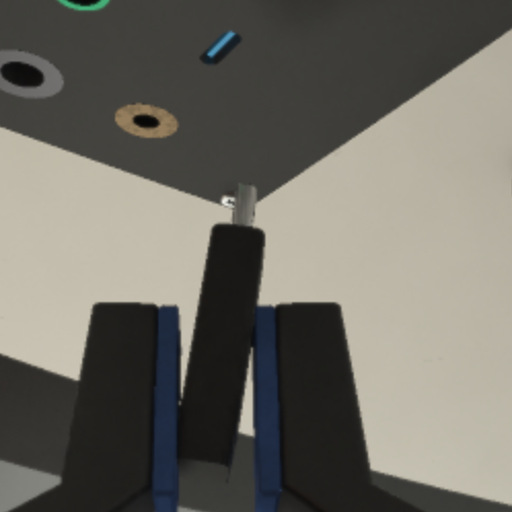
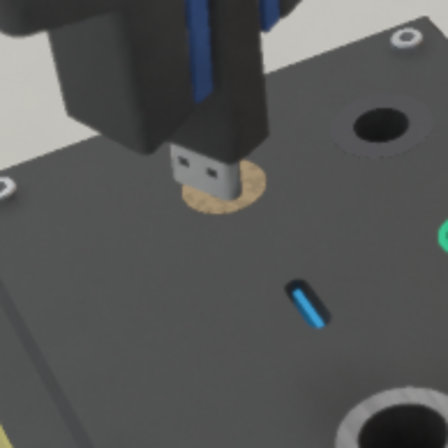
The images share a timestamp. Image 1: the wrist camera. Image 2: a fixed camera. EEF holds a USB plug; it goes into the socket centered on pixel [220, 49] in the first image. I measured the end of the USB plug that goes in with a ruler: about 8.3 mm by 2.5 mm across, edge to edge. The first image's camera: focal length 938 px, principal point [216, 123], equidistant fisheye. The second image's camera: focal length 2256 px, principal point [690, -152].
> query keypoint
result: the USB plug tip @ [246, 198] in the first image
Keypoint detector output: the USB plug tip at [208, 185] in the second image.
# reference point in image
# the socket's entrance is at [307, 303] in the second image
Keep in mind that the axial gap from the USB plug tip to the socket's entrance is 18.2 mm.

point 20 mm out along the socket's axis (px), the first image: [201, 182]
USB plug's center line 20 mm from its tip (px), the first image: [222, 345]
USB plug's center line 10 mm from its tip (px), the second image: [200, 109]
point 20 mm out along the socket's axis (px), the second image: [288, 161]
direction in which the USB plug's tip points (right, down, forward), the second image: [-0.03, 0.86, 0.51]
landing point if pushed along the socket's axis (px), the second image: [229, 314]
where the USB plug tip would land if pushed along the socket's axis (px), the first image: [259, 80]
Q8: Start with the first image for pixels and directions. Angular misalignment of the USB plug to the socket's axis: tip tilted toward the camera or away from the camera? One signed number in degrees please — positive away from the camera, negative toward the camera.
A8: 1
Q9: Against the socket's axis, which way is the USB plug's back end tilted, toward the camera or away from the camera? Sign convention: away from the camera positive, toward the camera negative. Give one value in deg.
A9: -1
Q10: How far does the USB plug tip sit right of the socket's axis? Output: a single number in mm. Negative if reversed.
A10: 5.7
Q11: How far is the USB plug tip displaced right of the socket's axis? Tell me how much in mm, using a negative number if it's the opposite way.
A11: 5.7
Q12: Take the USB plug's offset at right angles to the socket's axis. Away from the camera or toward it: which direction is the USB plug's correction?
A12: Toward the camera.
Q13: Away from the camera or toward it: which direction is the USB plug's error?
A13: Away from the camera.
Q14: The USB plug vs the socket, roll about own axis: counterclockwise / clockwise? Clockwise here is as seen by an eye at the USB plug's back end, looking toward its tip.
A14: counterclockwise
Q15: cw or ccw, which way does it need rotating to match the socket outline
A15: cw
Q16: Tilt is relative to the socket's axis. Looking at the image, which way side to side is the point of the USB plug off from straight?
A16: Right
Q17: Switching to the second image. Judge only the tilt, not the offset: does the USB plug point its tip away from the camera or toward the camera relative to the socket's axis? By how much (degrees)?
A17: 1° toward
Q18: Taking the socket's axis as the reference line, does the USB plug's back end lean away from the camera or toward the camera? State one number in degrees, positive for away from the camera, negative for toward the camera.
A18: 1
